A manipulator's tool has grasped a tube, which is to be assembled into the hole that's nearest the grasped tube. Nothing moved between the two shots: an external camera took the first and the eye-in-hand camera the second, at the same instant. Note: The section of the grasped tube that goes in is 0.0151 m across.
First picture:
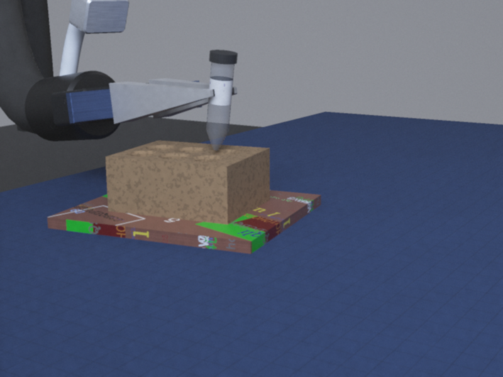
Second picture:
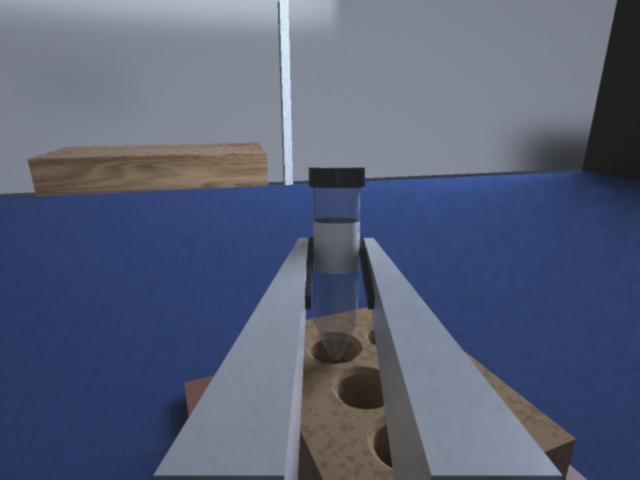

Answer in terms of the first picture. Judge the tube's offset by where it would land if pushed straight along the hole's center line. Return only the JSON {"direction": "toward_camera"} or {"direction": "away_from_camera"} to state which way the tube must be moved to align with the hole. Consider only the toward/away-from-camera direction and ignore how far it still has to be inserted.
{"direction": "toward_camera"}
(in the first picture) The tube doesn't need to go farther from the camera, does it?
No, it doesn't.
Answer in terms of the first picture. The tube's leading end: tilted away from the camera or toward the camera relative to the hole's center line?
away
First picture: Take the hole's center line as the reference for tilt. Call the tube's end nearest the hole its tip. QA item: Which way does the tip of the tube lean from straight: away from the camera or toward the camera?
The tip leans 6.2° away from the camera.
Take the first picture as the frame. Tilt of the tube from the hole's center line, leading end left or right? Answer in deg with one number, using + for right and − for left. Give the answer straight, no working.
-5.5
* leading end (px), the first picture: (215, 149)
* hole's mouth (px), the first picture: (223, 152)
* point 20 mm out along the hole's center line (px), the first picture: (223, 122)
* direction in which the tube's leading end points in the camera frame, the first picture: [-0.09, 0.94, 0.33]
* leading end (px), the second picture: (335, 357)
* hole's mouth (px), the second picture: (334, 346)
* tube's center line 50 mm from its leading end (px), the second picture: (336, 214)
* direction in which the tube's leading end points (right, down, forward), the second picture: [0.00, 0.98, 0.19]
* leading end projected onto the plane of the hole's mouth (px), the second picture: (335, 359)
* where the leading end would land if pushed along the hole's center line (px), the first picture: (215, 150)
